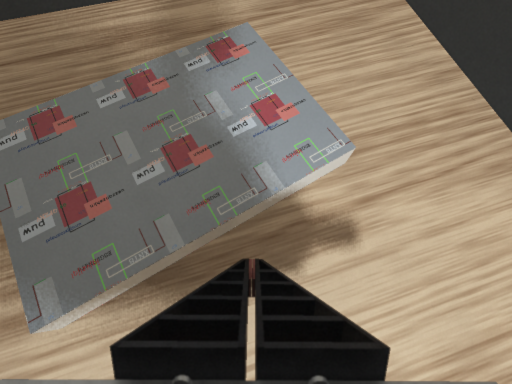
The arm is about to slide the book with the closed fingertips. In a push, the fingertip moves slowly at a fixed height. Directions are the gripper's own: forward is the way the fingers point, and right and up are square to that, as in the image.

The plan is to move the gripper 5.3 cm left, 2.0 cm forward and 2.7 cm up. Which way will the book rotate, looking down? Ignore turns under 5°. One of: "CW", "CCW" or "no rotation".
CW

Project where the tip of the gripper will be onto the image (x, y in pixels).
(161, 206)
